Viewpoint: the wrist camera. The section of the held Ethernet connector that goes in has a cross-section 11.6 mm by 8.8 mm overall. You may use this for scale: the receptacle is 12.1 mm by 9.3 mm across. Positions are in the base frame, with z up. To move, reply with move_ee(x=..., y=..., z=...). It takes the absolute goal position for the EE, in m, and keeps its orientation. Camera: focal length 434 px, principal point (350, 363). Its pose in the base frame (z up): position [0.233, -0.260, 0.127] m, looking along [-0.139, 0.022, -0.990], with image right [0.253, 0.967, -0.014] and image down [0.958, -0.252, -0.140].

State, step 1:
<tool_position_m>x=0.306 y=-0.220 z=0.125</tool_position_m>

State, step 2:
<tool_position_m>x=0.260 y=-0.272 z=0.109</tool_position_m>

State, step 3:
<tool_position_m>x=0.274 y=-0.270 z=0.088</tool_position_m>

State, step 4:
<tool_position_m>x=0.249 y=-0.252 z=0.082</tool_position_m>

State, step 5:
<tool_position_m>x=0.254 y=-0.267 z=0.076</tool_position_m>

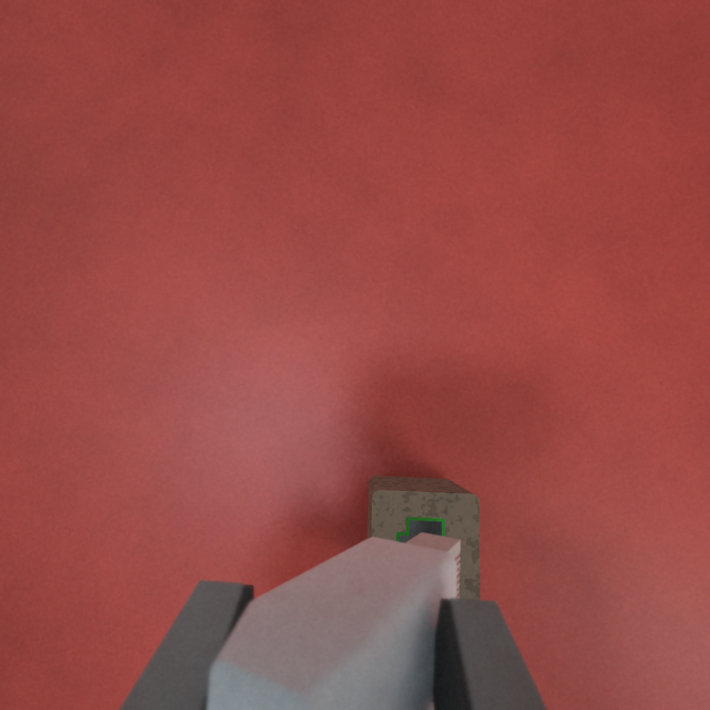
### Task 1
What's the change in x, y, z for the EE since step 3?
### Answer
x=-0.020 y=0.003 z=-0.012
